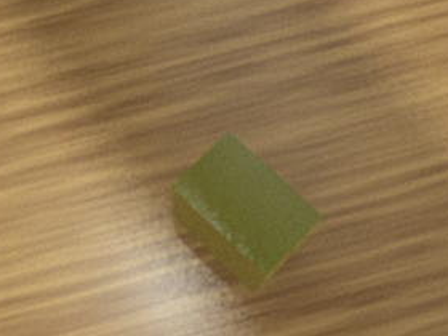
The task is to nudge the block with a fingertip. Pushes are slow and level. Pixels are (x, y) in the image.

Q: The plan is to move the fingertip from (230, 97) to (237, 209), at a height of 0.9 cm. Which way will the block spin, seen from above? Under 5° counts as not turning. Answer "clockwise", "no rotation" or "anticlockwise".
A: anticlockwise
